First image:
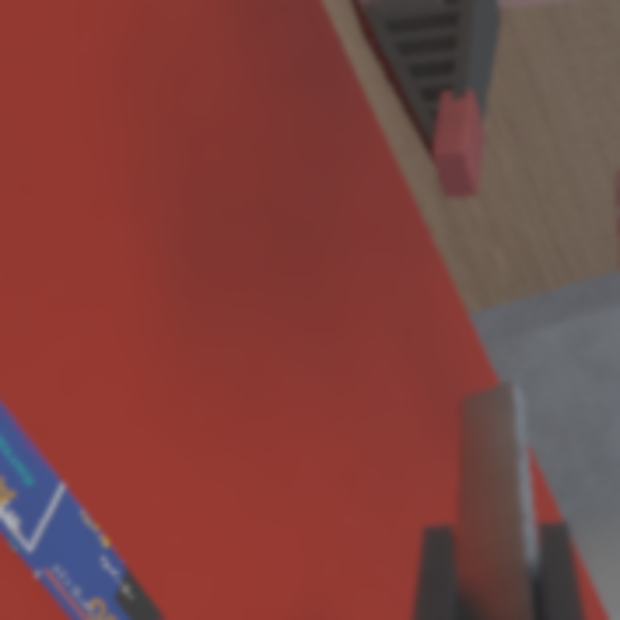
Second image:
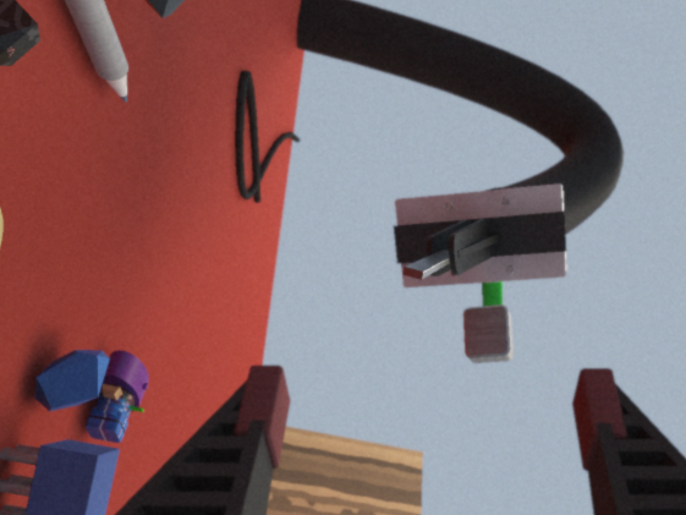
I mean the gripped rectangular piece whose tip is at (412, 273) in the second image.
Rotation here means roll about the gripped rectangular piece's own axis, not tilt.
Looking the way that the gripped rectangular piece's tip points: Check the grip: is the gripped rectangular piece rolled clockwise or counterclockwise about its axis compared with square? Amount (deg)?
18° counterclockwise
